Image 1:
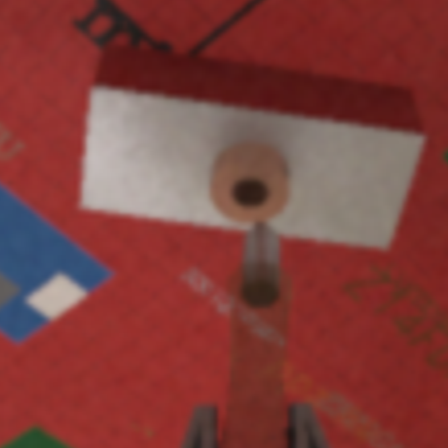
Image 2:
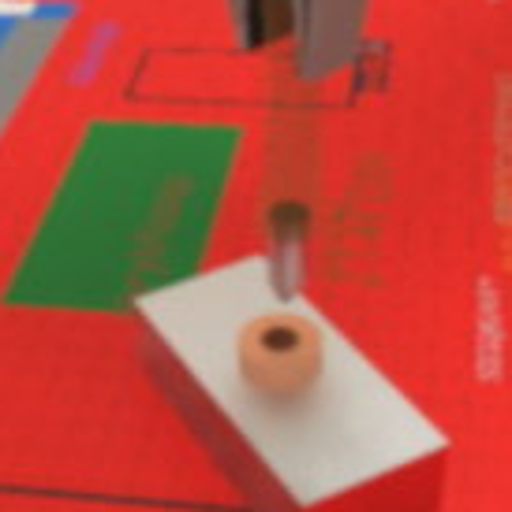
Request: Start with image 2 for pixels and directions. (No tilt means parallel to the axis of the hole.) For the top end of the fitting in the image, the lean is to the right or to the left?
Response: right
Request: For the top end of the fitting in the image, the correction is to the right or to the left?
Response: left
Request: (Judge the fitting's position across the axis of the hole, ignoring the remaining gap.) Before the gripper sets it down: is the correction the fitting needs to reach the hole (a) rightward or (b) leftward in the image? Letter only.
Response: b
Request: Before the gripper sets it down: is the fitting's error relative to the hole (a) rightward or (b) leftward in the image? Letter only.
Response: a
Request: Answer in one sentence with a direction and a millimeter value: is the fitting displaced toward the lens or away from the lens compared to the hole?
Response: It is displaced 4.2 mm away from the lens.
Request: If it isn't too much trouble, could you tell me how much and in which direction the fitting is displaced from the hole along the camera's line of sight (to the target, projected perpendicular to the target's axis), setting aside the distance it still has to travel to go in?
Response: 4.2 mm away from the camera
